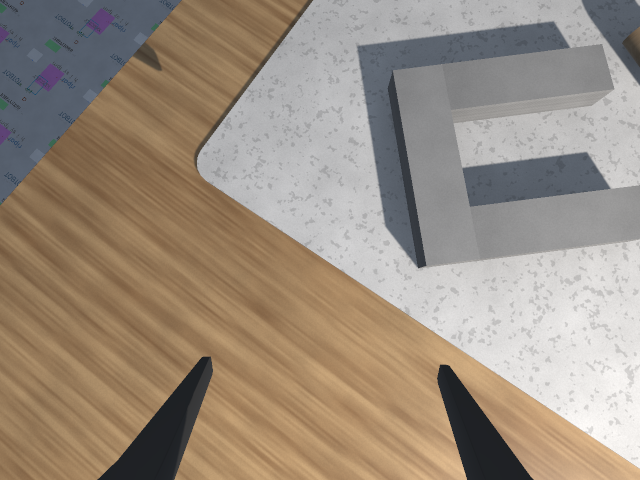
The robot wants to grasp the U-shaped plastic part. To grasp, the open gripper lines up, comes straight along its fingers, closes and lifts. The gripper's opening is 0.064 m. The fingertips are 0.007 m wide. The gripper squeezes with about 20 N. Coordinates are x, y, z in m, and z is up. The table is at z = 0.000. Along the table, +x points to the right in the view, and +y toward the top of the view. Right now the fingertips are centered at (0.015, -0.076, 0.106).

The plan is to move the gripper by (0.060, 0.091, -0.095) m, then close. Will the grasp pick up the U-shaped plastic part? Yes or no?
Yes

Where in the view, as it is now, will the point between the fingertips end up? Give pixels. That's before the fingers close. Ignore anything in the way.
(429, 171)

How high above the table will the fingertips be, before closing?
0.011 m
